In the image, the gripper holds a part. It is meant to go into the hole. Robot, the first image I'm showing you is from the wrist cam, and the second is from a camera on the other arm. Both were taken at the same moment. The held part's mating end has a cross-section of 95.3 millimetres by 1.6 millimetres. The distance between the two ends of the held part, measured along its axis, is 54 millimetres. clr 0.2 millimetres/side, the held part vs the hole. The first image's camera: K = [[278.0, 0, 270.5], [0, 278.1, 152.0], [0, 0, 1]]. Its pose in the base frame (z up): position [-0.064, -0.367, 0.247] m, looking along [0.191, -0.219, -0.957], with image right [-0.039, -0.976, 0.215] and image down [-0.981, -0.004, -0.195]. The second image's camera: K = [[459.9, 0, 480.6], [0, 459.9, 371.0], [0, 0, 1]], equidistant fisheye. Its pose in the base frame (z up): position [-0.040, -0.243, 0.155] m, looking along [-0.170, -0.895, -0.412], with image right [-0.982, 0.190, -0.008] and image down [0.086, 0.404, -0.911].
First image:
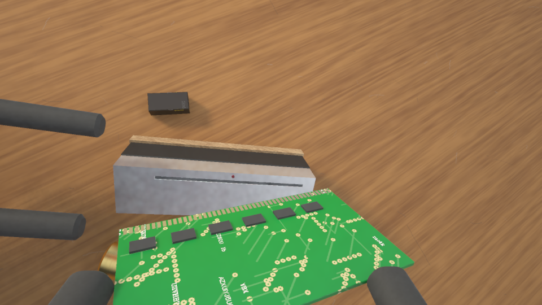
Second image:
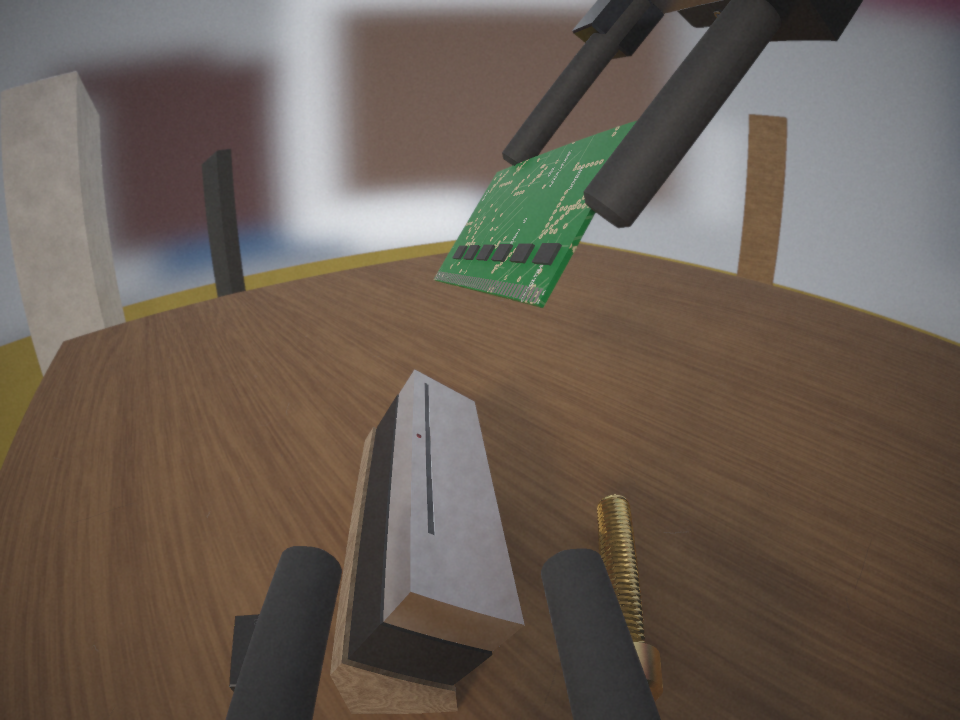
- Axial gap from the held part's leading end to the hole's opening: 54.7 mm
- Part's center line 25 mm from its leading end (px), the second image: (510, 222)
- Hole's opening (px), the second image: (428, 440)
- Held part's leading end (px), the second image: (471, 289)

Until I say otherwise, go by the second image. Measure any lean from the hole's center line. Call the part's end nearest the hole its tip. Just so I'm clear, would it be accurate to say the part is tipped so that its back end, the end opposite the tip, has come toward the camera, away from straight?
No

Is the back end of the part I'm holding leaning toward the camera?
No.
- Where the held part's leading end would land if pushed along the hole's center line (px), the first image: (234, 157)
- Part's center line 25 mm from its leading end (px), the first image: (259, 243)

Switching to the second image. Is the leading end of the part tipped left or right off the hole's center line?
Right

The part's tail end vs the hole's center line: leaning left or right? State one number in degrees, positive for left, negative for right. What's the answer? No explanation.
5
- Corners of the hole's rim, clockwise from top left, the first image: (158, 176), (299, 184), (299, 186), (158, 179)
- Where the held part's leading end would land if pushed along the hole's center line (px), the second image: (386, 421)
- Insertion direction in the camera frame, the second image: [-0.55, 0.79, 0.28]

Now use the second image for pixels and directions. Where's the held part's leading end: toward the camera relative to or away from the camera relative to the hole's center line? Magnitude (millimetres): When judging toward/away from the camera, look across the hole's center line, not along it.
Toward, 5.1 mm

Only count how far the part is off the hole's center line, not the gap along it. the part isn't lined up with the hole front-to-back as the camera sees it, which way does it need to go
back, away from the camera
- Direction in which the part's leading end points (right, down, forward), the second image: [-0.49, 0.87, 0.05]
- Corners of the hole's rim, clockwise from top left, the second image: (424, 384), (428, 386), (434, 529), (428, 527)
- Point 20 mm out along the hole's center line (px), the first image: (233, 198)
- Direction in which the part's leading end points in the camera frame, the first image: [-0.40, -0.38, 0.83]

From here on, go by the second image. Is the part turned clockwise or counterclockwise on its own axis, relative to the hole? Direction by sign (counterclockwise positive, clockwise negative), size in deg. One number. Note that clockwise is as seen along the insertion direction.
6
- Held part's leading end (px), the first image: (238, 207)
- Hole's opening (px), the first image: (232, 181)
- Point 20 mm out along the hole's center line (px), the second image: (457, 398)
